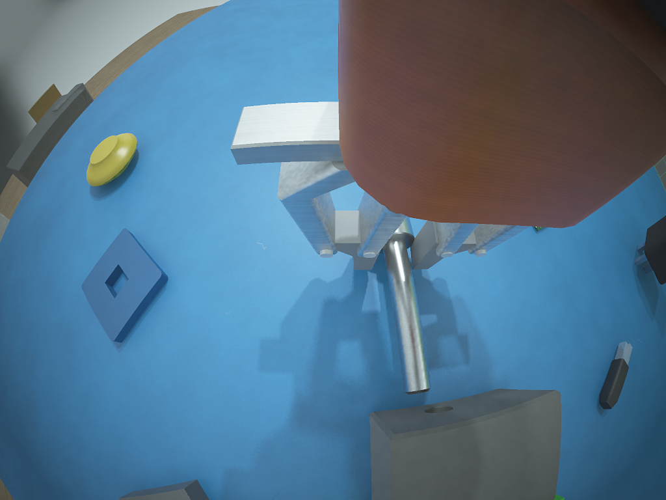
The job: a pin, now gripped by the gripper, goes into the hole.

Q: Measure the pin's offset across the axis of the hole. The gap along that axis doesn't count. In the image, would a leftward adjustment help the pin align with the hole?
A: No

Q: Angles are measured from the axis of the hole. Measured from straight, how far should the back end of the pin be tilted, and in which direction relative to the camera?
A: 3°, toward the camera

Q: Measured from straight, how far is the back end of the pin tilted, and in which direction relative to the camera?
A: 3°, away from the camera

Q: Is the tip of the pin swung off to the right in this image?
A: Yes.

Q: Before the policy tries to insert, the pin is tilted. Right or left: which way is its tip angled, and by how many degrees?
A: Right, 4 degrees
